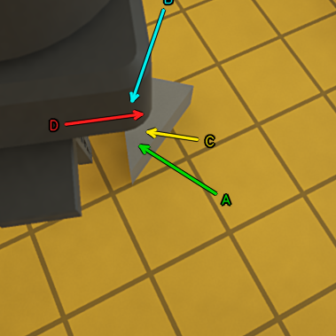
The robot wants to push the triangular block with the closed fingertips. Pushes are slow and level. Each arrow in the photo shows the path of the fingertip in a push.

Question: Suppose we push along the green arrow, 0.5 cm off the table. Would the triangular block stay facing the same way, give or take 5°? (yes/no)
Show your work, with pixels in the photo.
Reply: The push goes from (215, 193) to (140, 146).
In the photo, it goes mostly left.
The center of mass is at (147, 116).
The push's line passes below the center of mass.
Pushing left, below the center of mass, turns it clockwise.
Answer: no
